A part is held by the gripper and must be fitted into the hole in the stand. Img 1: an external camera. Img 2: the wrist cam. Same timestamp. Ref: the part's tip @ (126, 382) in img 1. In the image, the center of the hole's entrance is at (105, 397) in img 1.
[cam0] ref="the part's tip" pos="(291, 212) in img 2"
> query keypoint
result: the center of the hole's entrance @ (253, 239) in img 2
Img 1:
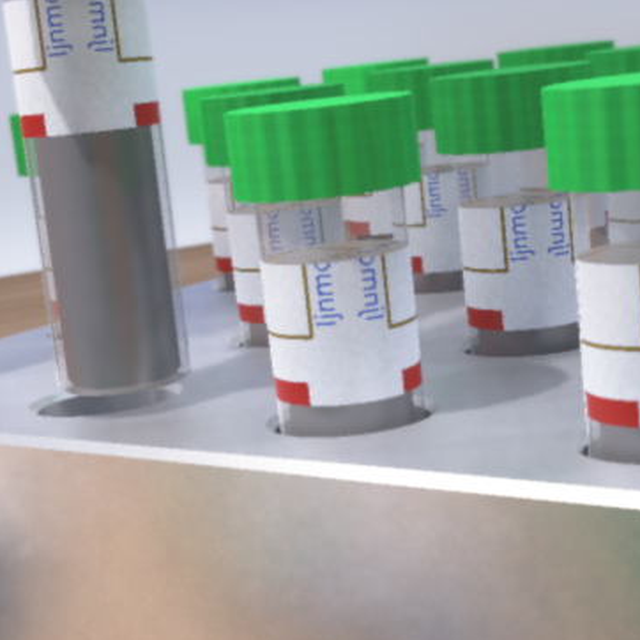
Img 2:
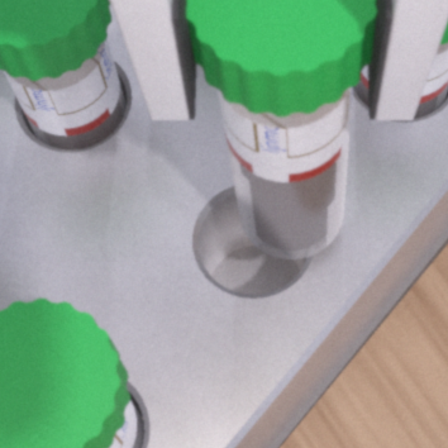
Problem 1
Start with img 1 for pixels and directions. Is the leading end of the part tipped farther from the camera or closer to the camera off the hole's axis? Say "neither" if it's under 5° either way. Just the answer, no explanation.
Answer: neither
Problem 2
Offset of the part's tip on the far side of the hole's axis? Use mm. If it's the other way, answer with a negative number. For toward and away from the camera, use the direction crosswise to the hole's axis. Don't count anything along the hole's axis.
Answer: -8.3
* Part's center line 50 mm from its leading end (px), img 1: (83, 61)
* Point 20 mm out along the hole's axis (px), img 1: (88, 277)
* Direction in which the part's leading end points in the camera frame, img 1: [0.10, 0.97, 0.23]
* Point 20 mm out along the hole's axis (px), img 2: (251, 202)
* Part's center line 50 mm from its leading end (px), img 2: (286, 95)
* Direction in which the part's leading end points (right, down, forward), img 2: [0.03, 0.37, 0.93]
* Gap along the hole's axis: 3.6 mm
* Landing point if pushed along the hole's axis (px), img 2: (291, 218)
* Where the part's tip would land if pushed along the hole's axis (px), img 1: (129, 404)
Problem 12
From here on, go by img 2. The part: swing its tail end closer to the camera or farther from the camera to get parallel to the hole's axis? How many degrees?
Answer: Closer, 0.5°
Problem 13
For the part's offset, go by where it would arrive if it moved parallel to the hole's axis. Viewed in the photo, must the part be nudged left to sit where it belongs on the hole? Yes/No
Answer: Yes
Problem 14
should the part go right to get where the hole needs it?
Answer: no
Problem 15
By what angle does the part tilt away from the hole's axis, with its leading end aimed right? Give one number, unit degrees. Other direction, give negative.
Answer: +1.5
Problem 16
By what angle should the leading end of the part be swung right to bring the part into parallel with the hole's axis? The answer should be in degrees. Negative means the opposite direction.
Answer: -1.5
